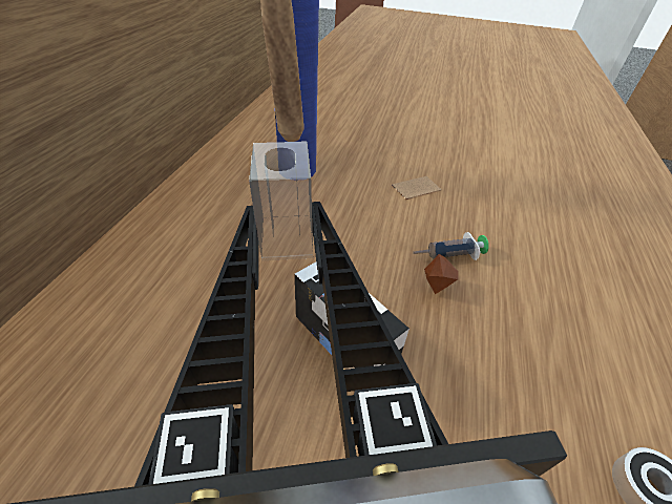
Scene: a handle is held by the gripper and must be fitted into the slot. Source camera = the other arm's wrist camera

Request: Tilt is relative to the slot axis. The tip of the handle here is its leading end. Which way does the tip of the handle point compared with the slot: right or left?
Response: Right
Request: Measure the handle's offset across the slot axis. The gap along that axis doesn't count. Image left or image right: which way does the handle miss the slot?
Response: Image right
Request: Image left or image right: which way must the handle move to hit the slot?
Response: Image left
